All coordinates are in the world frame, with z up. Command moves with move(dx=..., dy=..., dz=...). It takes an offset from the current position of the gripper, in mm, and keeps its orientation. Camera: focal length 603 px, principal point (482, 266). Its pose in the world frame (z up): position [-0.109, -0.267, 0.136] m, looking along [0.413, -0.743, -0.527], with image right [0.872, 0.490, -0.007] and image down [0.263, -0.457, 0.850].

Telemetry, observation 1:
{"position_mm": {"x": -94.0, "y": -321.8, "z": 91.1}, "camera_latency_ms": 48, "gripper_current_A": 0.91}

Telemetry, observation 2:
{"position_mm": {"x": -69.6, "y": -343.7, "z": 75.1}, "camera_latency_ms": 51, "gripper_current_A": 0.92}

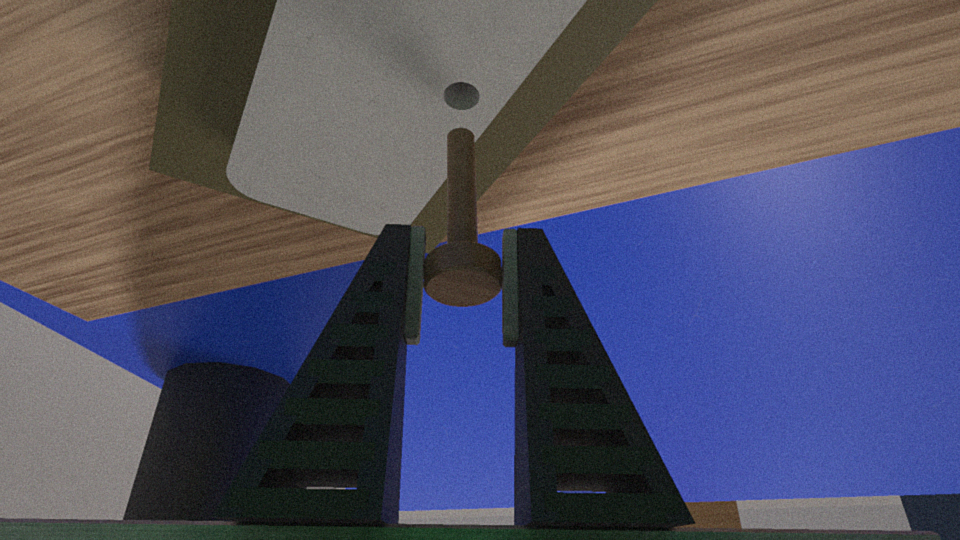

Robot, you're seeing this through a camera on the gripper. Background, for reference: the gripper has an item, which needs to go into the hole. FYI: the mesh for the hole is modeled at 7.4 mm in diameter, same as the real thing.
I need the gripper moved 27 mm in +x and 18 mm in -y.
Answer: move(dx=27.0, dy=-18.0, dz=0.0)
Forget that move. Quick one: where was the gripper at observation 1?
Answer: {"x": -94.0, "y": -321.8, "z": 91.1}
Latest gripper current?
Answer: 0.92 A
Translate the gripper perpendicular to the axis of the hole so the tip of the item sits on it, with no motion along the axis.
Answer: move(dx=-1.7, dy=3.2, dz=0.0)
